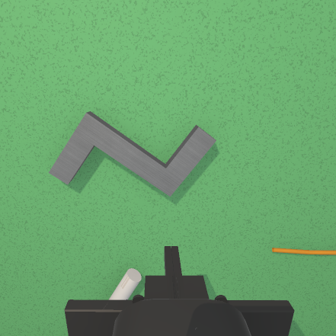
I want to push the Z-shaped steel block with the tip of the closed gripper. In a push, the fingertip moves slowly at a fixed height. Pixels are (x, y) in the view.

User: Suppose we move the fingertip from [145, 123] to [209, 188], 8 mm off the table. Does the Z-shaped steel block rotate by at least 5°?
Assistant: Yes
